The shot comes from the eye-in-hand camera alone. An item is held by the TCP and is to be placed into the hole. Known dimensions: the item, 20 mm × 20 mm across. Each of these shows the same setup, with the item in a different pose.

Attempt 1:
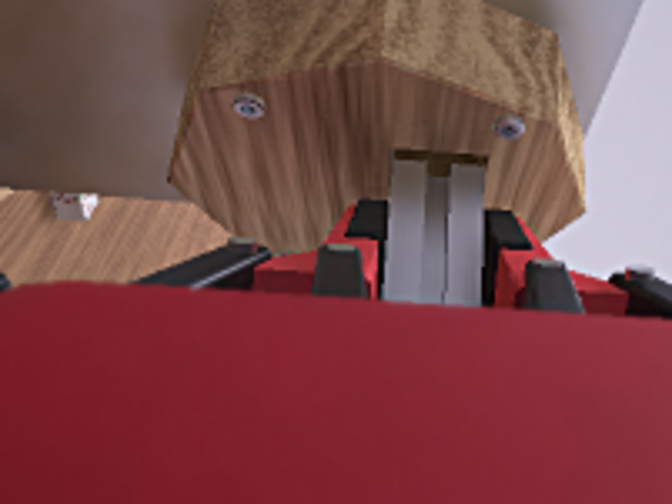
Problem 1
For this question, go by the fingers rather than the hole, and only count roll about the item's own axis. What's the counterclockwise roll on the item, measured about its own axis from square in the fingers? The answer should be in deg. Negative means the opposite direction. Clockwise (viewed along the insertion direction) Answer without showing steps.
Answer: 0
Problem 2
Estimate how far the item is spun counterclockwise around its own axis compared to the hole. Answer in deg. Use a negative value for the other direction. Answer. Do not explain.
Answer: 0
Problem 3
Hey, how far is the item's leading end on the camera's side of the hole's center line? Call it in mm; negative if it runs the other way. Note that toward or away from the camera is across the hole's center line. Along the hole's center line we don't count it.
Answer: 0.0

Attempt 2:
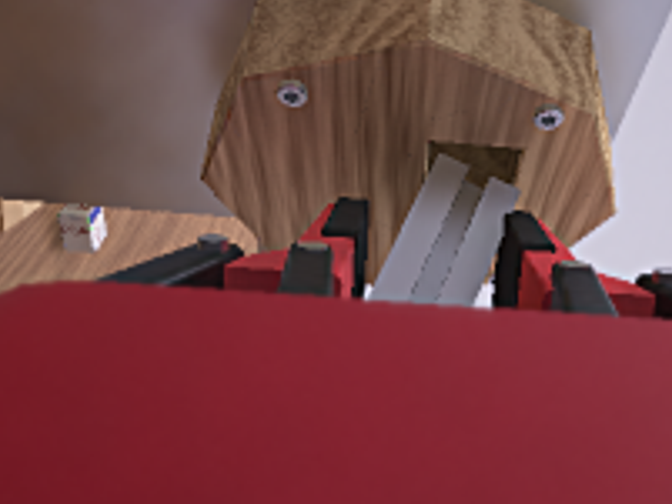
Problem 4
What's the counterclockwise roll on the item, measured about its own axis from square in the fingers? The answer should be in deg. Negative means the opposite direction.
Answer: -8
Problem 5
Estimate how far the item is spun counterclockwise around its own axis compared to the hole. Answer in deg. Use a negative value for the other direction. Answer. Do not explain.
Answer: -7
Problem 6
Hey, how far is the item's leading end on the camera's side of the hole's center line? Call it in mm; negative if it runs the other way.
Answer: -1.9

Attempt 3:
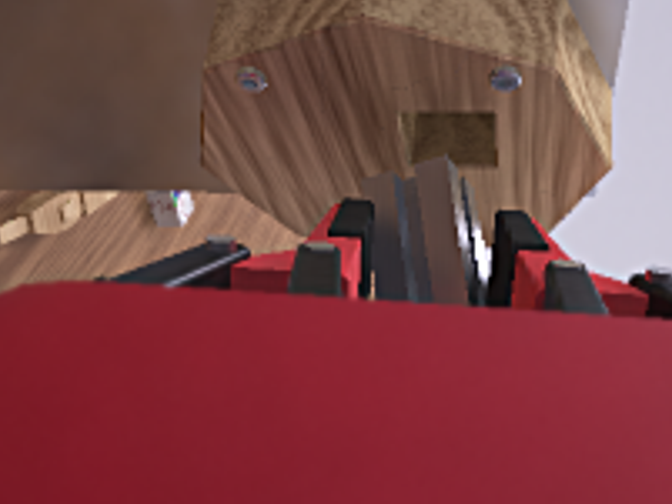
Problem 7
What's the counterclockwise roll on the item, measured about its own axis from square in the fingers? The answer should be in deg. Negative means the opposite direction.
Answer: 24
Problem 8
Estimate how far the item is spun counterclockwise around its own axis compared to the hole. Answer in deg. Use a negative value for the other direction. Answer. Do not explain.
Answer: 14
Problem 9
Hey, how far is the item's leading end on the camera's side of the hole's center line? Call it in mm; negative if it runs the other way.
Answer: -3.0
